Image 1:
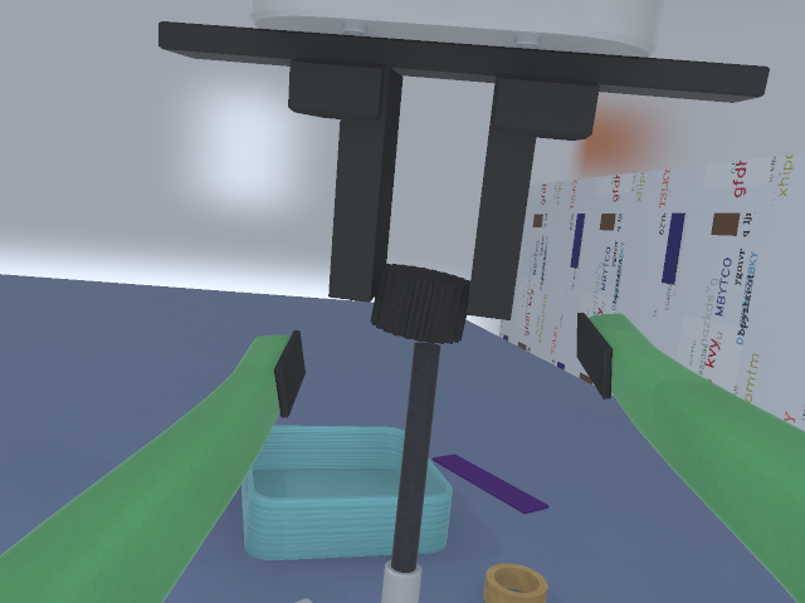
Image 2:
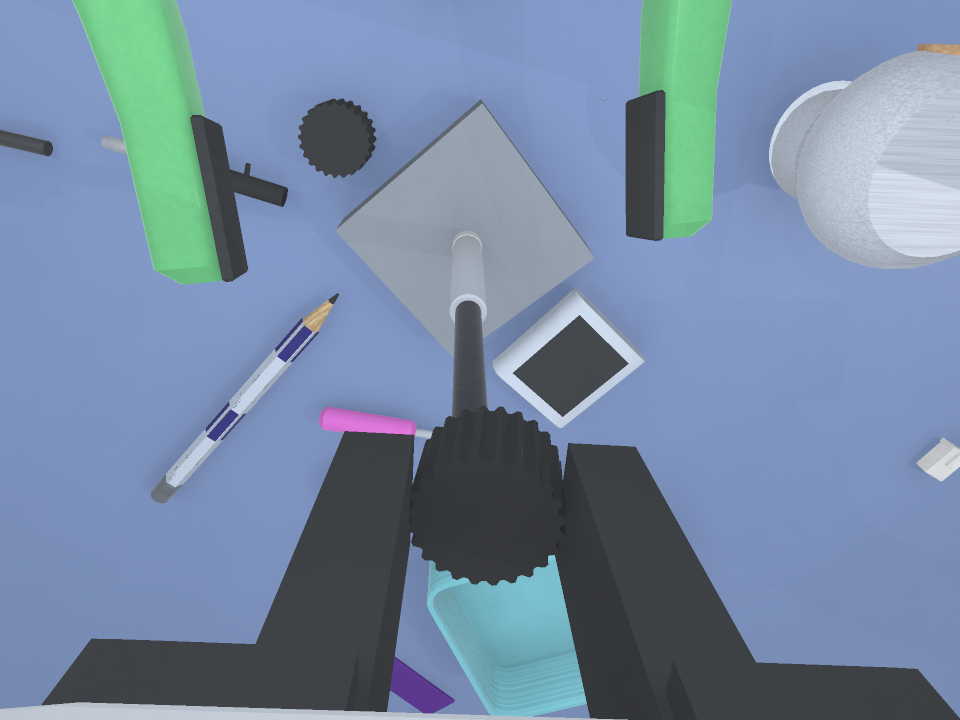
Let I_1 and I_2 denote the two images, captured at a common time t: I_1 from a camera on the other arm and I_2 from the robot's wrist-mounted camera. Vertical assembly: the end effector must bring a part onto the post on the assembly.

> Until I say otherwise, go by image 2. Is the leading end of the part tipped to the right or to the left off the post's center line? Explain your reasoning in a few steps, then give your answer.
Leading end at [490, 467]
10 mm back along its center line: [486, 505]
If it were straight, that would be at [493, 508]
The difference has a component of 6.2 px to the left
At about 6.56 px/mm, that's 6.2 / 6.56 = 0.9 mm
Its rear end leans asin(0.9 / 10) = 5° that way, so its leading end points to the right
=> right
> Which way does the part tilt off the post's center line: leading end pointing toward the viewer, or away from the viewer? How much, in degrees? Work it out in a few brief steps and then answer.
If it were straight, the part would be seen about 38° from end-on
It's seen about 35° from end-on
Its rear end leans 38 - 35 = 3° toward the viewer, so its leading end points away from the viewer
=> away, 3°
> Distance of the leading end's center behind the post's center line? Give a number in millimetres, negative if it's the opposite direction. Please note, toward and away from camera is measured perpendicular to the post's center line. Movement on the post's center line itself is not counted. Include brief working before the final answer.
Image 2: leading end at [490, 467], post at [470, 450]
Image 1: leading end at [416, 329], post at [427, 344]
Let g be the gap along the axis, d the offset away from image 2's camera, and s the offset to the right in image 2
s ≈ 3.3 mm
In image 2 it looks 2.9 mm out along the axis: 0.6 g + 0.8 d - 0.02 s = 2.9
In image 1 it looks 3.6 mm out along the axis: 0.98 g + 0.18 d = 3.6
Solving: g = 3.5 mm, d = 1.1 mm
=> 1.1
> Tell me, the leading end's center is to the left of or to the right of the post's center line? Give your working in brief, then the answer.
Leading end at [490, 467], post at [470, 450]
Gap along the axis ≈ 3.4 mm
Pushed straight on, it lands at [489, 455]
Its miss has a component of 19.1 px to the right
Scale that way ≈ 5.8 px/mm
Offset = 19.1 / 5.8 = 3.3 mm
=> right
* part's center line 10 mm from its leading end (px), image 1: [423, 291]
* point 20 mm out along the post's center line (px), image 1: [436, 266]
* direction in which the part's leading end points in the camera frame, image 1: [-0.19, 0.96, 0.18]
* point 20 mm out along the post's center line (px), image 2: [471, 535]
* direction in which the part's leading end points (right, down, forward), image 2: [0.07, -0.41, 0.91]
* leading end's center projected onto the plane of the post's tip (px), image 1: [414, 342]
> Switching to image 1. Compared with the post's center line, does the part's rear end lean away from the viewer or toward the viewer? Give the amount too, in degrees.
toward, 4°
